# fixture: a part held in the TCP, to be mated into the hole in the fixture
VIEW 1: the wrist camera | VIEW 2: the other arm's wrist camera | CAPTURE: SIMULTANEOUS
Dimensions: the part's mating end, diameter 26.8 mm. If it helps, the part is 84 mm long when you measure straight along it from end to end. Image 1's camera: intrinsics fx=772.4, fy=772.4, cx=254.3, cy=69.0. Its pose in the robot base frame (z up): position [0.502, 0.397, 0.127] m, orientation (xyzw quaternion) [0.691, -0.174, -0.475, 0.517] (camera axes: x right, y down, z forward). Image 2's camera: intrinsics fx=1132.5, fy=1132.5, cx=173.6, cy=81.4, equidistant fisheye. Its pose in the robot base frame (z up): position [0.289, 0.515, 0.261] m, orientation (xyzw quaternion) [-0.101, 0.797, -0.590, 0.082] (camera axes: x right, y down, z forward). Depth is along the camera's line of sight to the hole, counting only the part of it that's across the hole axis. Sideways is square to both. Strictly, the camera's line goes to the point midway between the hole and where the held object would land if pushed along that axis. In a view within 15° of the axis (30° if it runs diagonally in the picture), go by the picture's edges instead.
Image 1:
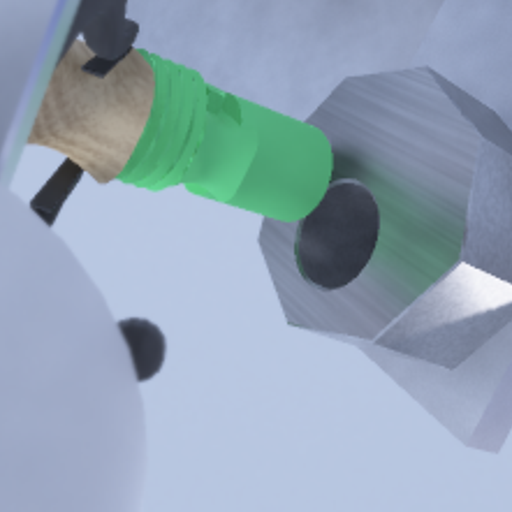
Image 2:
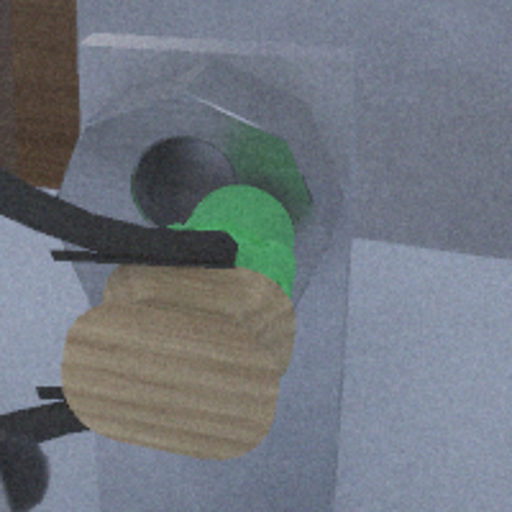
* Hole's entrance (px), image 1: [335, 233]
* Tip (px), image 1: [300, 174]
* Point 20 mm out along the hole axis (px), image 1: [279, 209]
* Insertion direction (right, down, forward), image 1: [0.73, 0.41, 0.55]
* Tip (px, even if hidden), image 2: [241, 234]
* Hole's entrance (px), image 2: [185, 189]
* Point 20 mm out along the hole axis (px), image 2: [164, 220]
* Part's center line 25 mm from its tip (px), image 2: [224, 269]
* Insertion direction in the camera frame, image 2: [0.26, -0.28, 0.92]
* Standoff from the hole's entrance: 0.59 cm
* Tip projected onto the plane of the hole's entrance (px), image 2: [246, 225]
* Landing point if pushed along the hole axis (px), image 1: [315, 181]

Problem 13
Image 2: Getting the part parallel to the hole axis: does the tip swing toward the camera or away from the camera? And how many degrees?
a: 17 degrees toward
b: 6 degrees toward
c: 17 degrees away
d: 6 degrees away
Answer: b

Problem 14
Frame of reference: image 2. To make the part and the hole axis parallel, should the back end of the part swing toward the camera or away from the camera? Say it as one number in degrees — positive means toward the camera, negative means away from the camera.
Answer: -6

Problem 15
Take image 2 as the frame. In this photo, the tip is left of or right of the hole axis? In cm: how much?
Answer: 1.82 cm right

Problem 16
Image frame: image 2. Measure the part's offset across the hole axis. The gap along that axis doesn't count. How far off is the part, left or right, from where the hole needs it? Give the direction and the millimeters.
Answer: 18.2 mm right
